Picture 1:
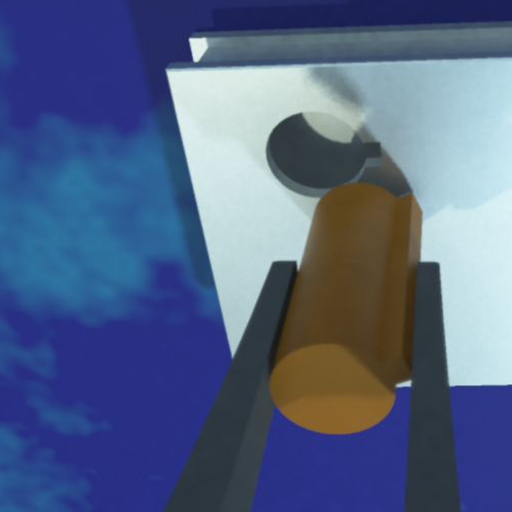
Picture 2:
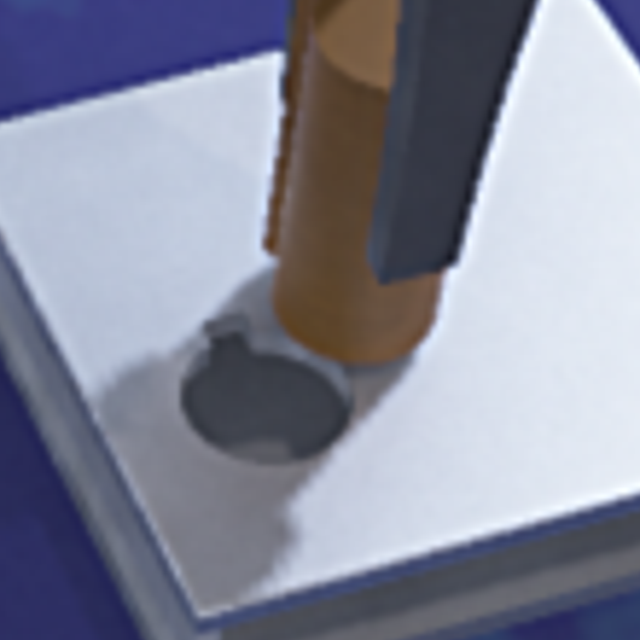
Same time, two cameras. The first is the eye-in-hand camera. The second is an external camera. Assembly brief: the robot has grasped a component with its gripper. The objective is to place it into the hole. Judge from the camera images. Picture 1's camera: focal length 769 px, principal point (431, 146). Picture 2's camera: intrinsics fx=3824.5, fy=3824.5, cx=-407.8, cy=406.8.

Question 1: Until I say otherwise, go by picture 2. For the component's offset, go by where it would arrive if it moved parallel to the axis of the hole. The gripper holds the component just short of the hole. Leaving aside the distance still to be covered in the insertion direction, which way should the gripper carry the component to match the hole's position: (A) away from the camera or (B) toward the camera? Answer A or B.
B
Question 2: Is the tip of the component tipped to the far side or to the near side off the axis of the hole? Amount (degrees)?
0°
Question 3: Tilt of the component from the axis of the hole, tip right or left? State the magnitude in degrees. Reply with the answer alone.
0°
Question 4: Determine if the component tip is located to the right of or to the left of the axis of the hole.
Right
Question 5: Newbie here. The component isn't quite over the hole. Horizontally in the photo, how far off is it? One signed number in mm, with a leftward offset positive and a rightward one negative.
-8.0 mm
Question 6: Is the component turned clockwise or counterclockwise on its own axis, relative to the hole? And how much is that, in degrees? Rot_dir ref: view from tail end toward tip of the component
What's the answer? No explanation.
21° counterclockwise
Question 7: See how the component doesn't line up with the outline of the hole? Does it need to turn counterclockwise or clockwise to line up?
clockwise
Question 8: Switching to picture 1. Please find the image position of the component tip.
(360, 222)
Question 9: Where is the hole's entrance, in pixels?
(315, 156)
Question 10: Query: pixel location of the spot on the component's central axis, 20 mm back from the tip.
(349, 287)
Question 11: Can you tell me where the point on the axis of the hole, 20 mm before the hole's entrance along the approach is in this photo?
(298, 213)
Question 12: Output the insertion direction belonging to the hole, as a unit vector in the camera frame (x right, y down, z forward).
[0.02, -0.49, 0.87]
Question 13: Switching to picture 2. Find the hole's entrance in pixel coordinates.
(266, 397)
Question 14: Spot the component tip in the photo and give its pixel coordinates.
(354, 301)
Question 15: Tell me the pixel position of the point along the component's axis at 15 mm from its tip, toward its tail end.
(370, 213)
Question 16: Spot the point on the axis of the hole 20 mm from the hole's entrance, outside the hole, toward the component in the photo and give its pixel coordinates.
(284, 281)
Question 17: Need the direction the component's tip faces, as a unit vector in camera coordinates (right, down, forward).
[0.04, 0.64, 0.77]
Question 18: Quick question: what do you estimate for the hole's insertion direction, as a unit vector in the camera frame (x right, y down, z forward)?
[0.04, 0.64, 0.77]
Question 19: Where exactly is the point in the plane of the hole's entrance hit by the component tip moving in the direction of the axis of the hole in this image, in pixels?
(351, 317)
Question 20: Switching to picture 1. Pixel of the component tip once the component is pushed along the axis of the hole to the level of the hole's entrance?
(361, 214)
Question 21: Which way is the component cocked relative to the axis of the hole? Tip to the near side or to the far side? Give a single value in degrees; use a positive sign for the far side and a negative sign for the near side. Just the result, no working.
0
